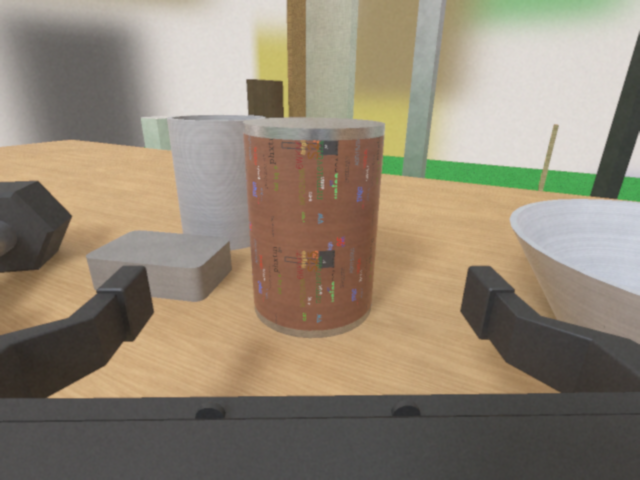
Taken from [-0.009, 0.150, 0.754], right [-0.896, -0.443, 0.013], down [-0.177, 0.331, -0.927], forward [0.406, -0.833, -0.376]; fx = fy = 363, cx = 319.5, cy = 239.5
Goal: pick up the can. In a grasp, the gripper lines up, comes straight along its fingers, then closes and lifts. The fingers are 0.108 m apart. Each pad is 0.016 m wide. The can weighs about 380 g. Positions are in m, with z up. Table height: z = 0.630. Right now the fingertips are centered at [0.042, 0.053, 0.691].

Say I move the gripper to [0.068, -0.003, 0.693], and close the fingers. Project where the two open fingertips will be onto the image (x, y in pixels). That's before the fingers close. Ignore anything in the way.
[207, 223] and [422, 224]

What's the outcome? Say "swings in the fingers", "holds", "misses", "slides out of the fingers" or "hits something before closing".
slides out of the fingers
